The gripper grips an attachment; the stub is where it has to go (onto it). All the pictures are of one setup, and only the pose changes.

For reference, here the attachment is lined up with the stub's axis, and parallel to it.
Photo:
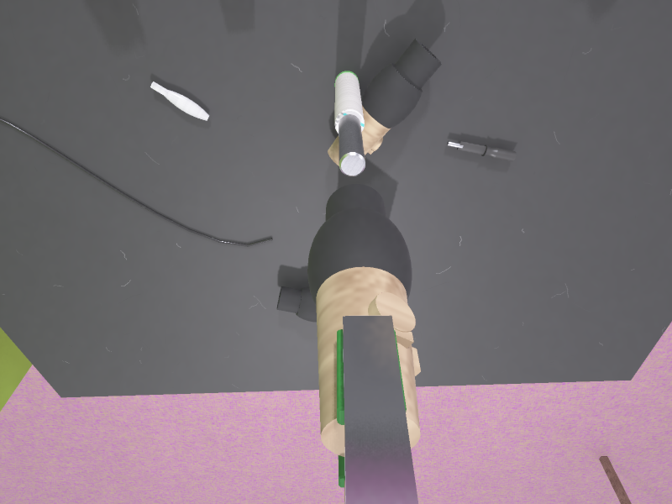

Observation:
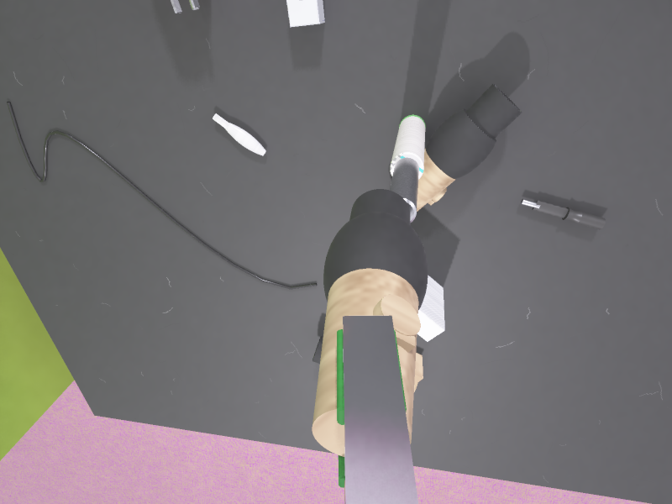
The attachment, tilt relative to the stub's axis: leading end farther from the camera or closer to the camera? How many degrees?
Closer, 5 degrees
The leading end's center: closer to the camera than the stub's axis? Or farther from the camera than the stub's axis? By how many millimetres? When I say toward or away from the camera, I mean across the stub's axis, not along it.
Farther, 1.3 mm
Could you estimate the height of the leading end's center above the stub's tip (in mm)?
2.1 mm

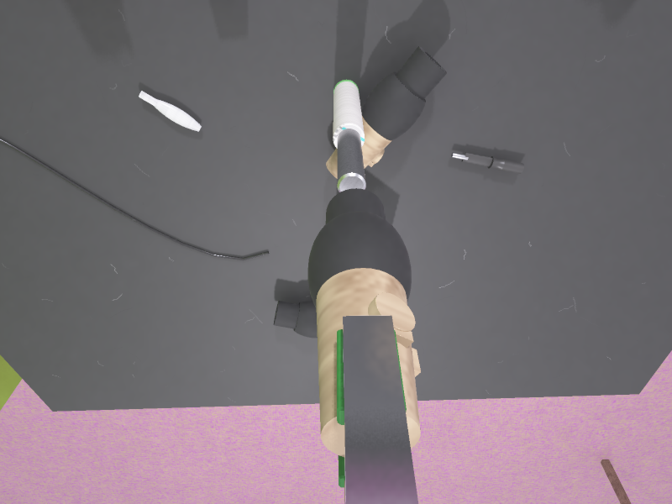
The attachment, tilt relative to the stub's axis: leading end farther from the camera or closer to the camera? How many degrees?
Farther, 2 degrees
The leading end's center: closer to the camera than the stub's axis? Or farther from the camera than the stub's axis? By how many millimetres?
Farther, 2.2 mm
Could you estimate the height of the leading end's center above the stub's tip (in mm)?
19.6 mm

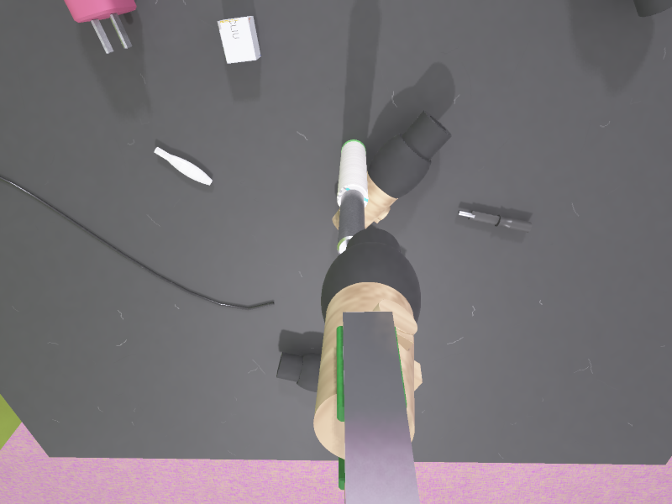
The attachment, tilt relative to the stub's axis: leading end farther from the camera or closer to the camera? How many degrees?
Farther, 9 degrees
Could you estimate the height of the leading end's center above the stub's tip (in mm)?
3.3 mm

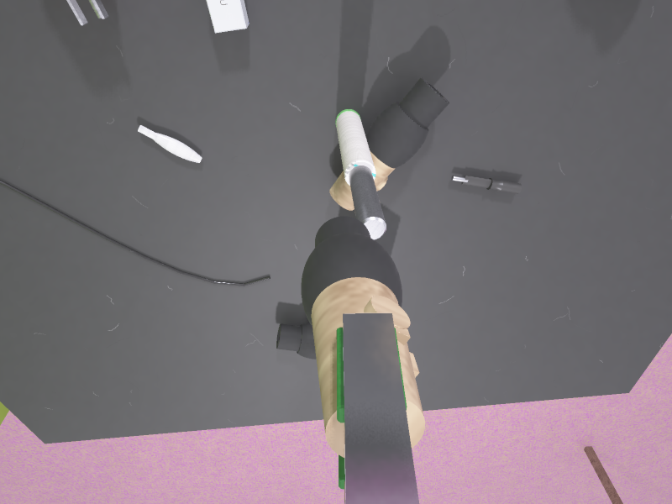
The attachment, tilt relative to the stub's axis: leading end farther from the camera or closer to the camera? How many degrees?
Farther, 10 degrees
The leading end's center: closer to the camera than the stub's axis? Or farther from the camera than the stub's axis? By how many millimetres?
Closer, 2.6 mm
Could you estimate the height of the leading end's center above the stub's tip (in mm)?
8.3 mm

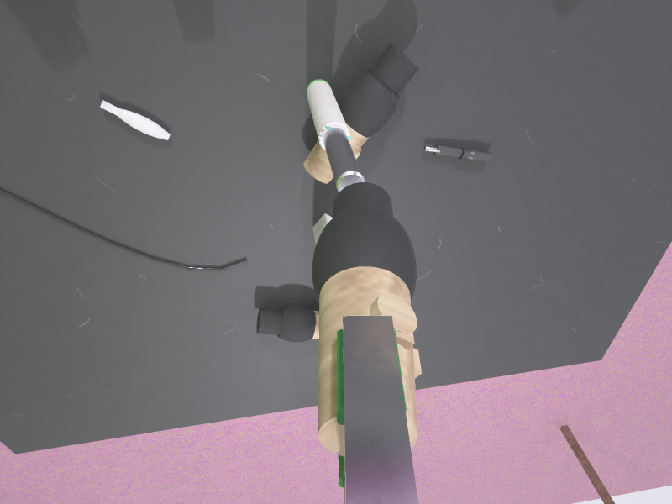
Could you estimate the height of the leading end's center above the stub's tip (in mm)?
20.0 mm

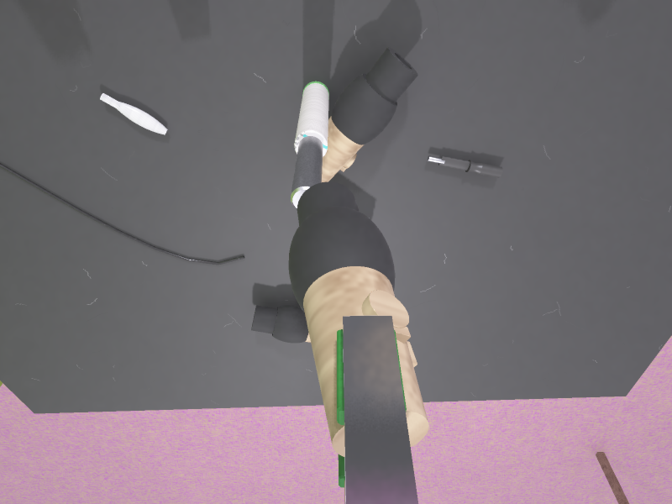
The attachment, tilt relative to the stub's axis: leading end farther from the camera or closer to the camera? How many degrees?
Farther, 1 degree
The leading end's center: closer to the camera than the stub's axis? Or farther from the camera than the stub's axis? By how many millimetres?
Closer, 2.5 mm
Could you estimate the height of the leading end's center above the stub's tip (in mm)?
8.0 mm

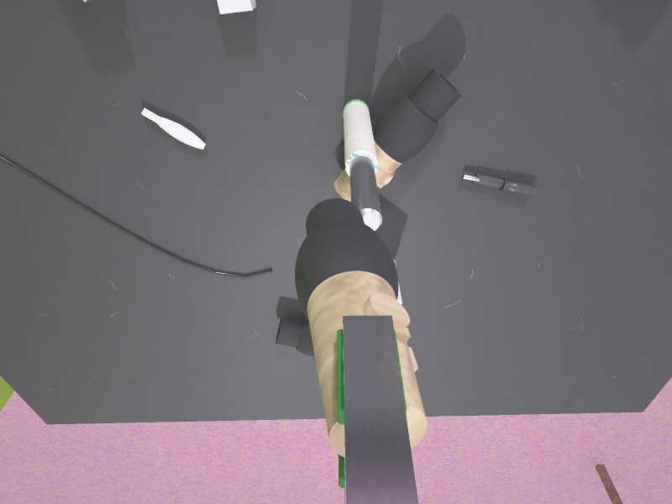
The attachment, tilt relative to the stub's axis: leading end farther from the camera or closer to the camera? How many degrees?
Farther, 4 degrees
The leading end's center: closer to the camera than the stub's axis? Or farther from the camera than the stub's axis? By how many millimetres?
Closer, 1.8 mm
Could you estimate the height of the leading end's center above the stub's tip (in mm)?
2.4 mm
